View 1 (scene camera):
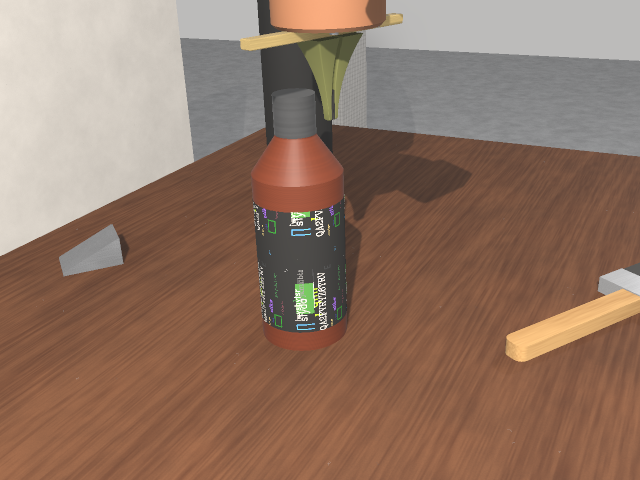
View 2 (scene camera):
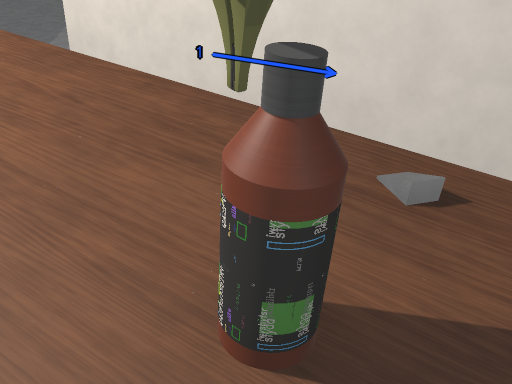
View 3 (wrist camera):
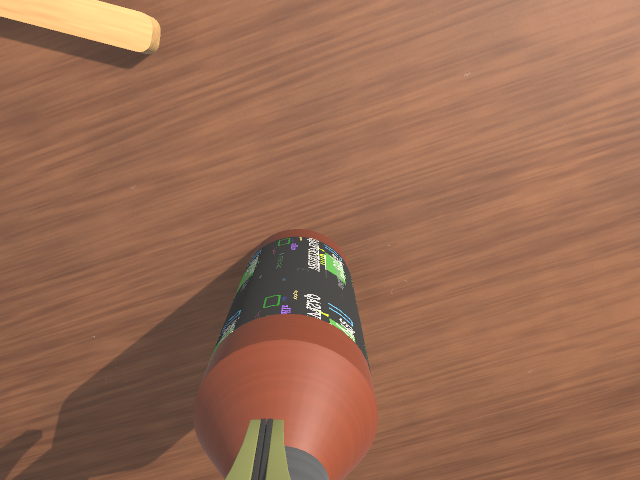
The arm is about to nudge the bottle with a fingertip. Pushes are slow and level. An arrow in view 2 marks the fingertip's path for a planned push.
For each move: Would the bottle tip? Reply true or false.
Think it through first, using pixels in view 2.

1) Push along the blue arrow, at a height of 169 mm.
Center of mass: [276, 238]
Path: [213, 54] to [334, 73]
The push is 169 mm up, and the edge of the base is 31 mm past the center of mass.
Tipping takes table friction over about 0.2, and most tables have more.
Answer: true
